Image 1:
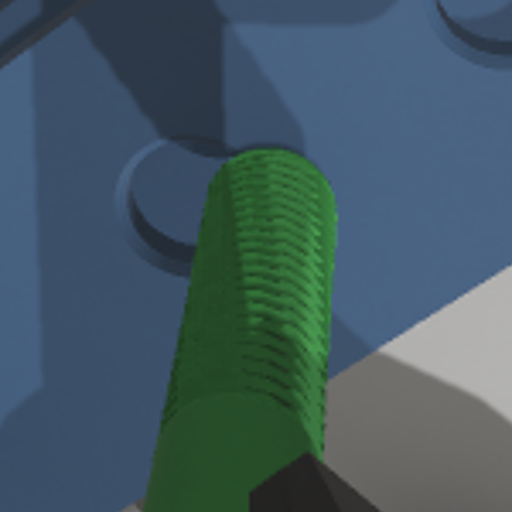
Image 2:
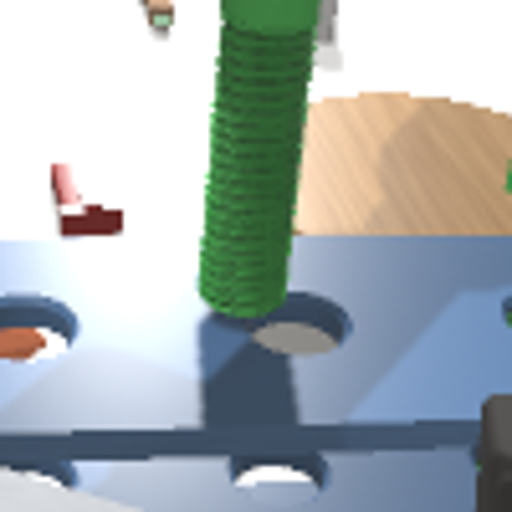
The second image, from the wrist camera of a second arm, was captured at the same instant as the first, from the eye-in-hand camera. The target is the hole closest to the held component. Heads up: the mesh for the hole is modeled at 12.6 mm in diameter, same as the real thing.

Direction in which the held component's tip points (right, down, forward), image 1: [0.15, -0.25, 0.96]
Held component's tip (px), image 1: (271, 204)
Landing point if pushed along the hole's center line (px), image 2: (240, 308)
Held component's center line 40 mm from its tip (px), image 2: (270, 7)
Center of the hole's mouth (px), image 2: (297, 321)
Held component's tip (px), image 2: (241, 293)
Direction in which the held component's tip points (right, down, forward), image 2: [-0.14, 0.82, 0.55]
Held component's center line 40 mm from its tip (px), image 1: (236, 472)
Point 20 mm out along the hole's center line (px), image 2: (313, 188)
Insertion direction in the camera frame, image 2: [-0.14, 0.82, 0.55]
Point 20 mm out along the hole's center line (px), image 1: (167, 320)
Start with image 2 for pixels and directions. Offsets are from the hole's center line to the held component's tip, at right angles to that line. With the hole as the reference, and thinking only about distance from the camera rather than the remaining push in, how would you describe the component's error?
Further from the camera than the target
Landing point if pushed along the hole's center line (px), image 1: (273, 192)
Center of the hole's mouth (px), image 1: (192, 207)
